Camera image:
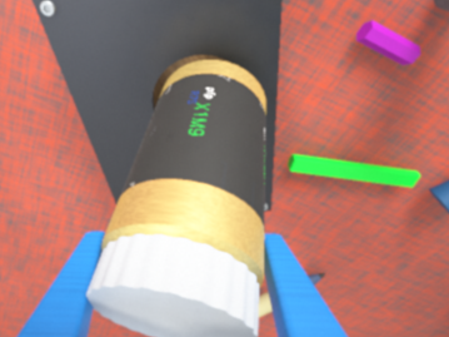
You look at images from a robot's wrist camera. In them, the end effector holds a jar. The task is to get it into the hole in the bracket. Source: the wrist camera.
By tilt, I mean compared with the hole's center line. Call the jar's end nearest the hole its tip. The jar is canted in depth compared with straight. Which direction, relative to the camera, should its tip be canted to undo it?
Away from the camera
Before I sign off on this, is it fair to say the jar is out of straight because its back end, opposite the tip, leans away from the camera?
Yes
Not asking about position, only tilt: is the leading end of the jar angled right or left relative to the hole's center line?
right
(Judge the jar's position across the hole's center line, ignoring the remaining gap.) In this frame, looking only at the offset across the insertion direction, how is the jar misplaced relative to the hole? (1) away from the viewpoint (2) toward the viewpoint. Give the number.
2
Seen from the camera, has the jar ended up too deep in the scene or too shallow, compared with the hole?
Too shallow
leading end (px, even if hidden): (212, 104)
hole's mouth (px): (200, 102)
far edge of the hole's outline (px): (205, 141)
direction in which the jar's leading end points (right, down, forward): [0.21, -0.72, 0.66]
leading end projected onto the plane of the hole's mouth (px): (210, 91)
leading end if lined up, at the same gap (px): (201, 115)
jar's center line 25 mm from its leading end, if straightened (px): (217, 136)
